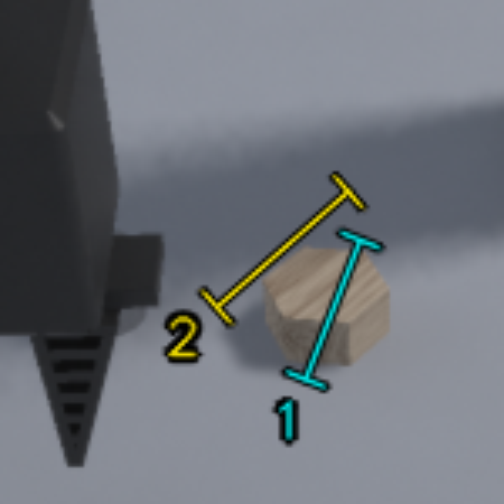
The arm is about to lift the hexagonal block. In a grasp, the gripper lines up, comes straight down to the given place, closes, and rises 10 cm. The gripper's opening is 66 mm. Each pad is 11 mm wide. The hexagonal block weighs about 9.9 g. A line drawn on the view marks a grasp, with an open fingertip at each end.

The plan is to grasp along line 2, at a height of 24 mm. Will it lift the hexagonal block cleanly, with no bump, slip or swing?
No
